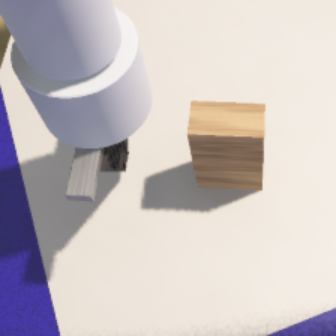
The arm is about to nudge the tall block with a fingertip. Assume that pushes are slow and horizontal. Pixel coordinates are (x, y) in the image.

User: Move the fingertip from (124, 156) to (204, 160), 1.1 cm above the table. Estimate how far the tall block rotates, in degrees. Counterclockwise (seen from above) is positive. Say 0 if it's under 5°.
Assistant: 0
